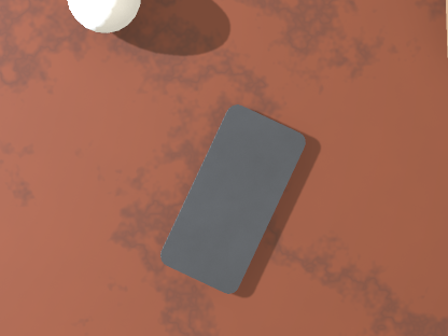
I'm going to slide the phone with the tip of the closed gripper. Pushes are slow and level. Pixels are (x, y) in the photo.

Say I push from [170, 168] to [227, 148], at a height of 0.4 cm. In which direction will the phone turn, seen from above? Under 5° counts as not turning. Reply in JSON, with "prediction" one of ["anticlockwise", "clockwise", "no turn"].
{"prediction": "clockwise"}
